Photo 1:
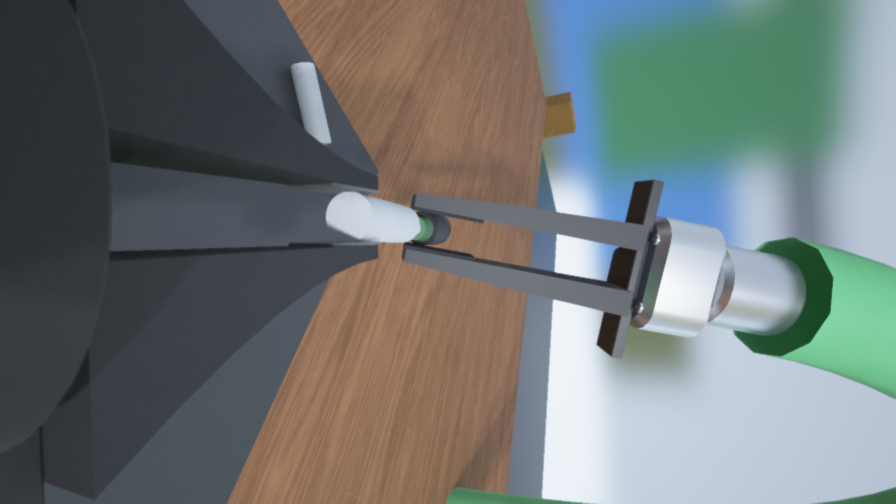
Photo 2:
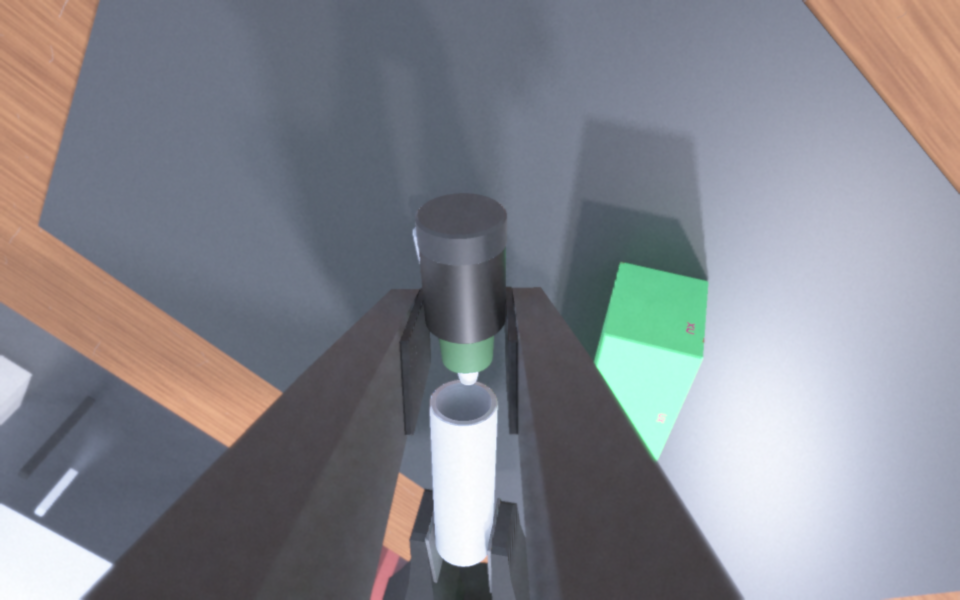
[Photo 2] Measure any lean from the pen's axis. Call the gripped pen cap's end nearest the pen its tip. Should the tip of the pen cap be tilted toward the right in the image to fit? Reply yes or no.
no
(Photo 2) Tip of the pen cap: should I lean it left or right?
Left.
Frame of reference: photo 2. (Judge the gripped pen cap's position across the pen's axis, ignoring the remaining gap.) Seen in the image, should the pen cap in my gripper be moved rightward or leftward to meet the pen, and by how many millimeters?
Rightward, 1.4 mm
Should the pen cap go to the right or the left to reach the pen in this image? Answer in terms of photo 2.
The right
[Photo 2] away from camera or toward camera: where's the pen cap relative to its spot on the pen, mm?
away from camera, 0.9 mm
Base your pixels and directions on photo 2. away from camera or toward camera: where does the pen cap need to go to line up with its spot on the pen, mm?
toward camera, 0.9 mm
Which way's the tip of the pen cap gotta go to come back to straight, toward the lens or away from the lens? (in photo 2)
Toward
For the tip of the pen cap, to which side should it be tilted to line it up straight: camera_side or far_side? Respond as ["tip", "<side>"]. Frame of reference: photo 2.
["tip", "camera_side"]
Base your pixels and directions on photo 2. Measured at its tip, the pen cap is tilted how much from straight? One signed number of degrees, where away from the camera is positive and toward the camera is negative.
+2°
